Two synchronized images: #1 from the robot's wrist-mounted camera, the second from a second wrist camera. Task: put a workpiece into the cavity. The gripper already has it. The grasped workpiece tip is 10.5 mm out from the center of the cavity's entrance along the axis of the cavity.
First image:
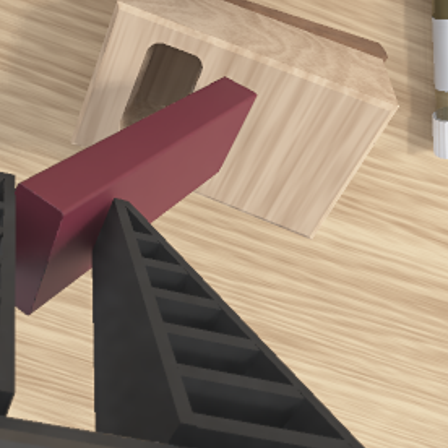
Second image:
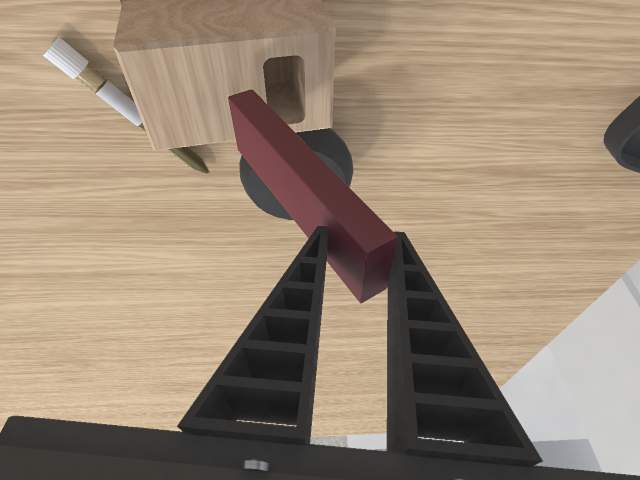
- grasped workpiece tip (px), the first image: [220, 126]
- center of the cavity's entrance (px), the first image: [158, 99]
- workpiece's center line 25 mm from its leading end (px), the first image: [177, 153]
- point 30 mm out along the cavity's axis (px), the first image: [138, 142]
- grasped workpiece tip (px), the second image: [245, 121]
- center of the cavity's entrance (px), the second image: [285, 92]
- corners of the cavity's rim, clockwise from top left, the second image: [262, 58], [304, 54], [305, 122], [269, 126]
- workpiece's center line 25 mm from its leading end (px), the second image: [275, 155]
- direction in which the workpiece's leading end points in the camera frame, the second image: [-0.54, -0.63, 0.56]
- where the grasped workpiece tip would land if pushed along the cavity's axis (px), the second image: [242, 106]
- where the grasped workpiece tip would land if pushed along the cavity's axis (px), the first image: [224, 111]

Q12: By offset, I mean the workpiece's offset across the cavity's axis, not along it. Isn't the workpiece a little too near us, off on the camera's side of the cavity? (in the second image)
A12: No

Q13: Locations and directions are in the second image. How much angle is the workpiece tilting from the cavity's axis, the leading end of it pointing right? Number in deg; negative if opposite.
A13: -20

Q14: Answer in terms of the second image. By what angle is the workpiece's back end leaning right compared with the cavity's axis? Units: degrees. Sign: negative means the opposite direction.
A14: 20

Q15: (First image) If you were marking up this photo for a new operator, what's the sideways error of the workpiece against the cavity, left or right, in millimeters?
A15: Right, 18.2 mm
